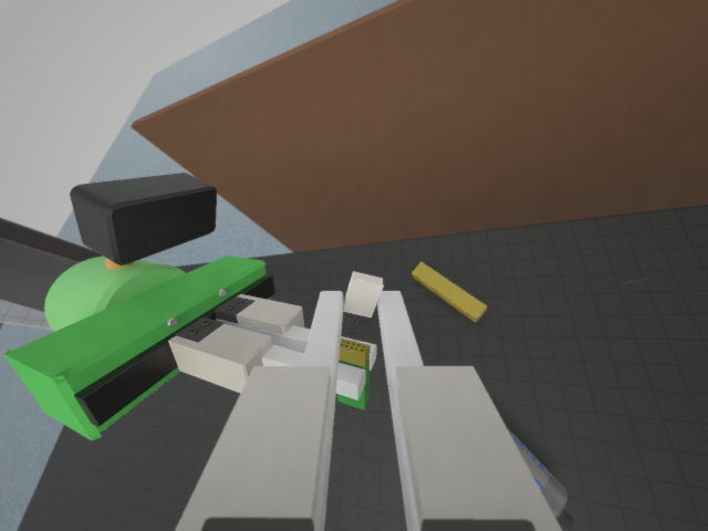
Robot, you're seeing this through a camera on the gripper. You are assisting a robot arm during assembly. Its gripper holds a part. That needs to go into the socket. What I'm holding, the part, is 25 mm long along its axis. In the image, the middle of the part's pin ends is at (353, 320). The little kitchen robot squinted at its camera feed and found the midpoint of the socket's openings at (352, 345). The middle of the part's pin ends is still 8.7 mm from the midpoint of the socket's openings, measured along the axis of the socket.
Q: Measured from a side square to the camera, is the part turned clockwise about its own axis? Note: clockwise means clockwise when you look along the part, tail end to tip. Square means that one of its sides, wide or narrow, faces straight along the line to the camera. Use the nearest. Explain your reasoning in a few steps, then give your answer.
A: Across its tip, its midline runs from (342, 318) to (364, 323)
Square to the camera, that would run from (342, 316) to (364, 324)
So it's rolled about 11° counterclockwise
=> No
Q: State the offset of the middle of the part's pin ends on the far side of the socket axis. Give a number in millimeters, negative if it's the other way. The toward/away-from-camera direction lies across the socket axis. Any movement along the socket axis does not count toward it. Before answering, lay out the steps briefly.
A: Tip at (353, 320), socket at (352, 345)
Gap along the axis ≈ 8.7 mm
Pushed straight in, it lands at (353, 335)
Its miss has a component of 10.2 px away from the camera
Scale that way ≈ 1.38 px/mm
Offset = 10.2 / 1.38 = 7.4 mm
=> 7.4
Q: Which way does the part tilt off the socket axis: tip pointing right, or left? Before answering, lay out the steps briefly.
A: Tip at (353, 320)
20 mm back along its center line: (364, 287)
If it were straight, that would be at (353, 284)
The difference has a component of 11.7 px right
At about 2.22 px/mm, that's 11.7 / 2.22 = 5.3 mm
Its tail end leans asin(5.3 / 20) = 15° that way, so its tip points left
=> Left
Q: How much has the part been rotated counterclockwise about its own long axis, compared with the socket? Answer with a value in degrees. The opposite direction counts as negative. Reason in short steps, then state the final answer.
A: Across its tip, its midline runs from (342, 318) to (364, 323)
Matched to the socket, that would run from (343, 315) to (363, 325)
So it's rolled about 21° counterclockwise
=> 21
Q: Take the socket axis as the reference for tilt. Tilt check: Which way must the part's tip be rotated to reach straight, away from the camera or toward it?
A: The tip must be rotated 6° toward the camera.
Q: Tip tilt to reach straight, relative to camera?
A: 6° toward the camera.
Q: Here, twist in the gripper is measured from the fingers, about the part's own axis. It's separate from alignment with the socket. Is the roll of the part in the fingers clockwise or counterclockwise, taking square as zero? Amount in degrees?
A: Clockwise, 1 degree
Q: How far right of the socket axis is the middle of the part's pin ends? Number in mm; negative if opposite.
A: 0.6
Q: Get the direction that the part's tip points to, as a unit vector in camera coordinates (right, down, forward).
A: [-0.26, 0.84, 0.48]
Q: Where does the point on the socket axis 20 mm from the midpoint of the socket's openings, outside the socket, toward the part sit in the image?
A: (352, 309)
